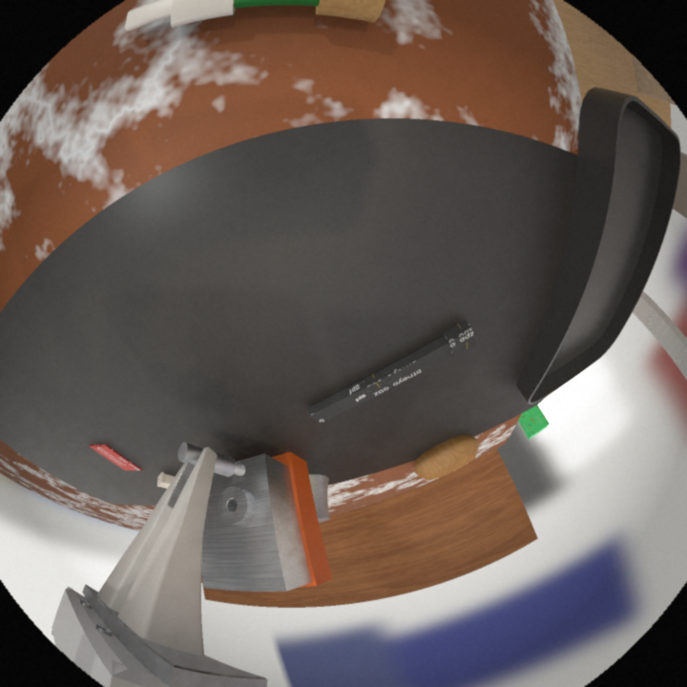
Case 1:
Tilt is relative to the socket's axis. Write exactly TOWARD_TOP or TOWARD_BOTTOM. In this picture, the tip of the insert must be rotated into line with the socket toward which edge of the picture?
TOWARD_BOTTOM
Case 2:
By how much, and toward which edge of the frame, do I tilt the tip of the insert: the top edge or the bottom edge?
6° toward the bottom edge
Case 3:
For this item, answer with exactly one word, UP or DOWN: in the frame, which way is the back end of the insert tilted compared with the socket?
DOWN
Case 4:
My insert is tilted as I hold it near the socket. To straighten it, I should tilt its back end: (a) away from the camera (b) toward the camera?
b
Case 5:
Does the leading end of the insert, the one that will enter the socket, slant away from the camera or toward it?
toward
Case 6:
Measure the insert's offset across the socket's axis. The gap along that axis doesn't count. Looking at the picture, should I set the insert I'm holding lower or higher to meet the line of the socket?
lower
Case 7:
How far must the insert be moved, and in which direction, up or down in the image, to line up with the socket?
20.7 mm down
